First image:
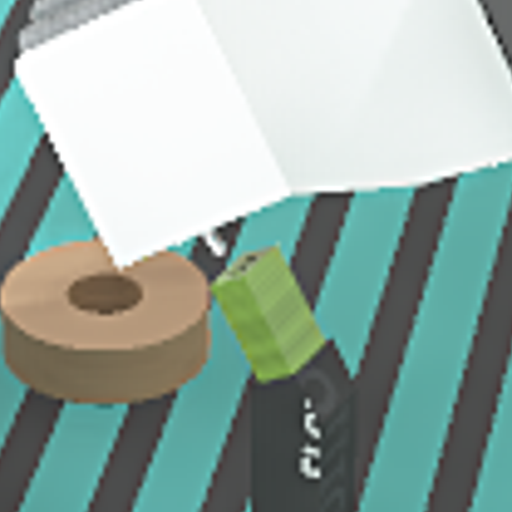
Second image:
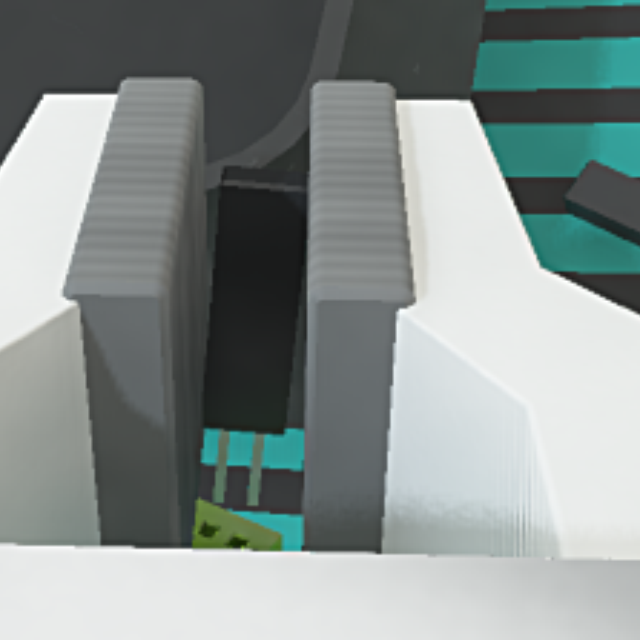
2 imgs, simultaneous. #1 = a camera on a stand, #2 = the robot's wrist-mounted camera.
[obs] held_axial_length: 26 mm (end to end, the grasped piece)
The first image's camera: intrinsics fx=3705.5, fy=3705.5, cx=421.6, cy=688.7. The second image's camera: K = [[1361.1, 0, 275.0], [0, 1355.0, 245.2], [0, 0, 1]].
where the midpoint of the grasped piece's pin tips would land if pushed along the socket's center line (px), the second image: (235, 521)
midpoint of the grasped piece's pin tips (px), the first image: (222, 251)
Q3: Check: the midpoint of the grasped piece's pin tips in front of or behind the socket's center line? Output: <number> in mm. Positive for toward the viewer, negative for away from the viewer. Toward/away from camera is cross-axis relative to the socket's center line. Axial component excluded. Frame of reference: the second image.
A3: -1.5
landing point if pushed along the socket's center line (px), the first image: (231, 268)
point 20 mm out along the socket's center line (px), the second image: (217, 318)
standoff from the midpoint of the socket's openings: 2.0 mm
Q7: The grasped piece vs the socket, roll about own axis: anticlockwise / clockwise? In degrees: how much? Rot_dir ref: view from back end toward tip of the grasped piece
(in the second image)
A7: anticlockwise, 29 degrees
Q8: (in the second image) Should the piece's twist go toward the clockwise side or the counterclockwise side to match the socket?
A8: clockwise
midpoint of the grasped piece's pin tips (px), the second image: (235, 501)
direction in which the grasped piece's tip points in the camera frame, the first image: [0.58, 0.78, 0.25]
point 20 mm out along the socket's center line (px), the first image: (160, 98)
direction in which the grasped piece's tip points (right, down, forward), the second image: [-0.09, 0.92, 0.38]
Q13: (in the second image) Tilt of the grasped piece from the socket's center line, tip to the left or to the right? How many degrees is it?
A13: left, 5 degrees
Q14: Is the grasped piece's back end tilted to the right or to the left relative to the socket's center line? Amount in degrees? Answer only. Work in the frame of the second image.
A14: right, 5 degrees
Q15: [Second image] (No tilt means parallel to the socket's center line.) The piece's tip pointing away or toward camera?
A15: toward
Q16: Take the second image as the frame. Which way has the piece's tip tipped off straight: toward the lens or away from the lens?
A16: Toward the lens, by 10°.
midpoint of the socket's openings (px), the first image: (243, 264)
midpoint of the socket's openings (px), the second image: (222, 535)
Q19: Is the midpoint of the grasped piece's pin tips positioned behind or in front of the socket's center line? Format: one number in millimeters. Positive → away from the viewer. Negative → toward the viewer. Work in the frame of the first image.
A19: +1.2
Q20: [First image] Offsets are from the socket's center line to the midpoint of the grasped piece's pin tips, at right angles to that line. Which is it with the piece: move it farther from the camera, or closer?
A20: Move it closer to the camera, 1.2 mm.
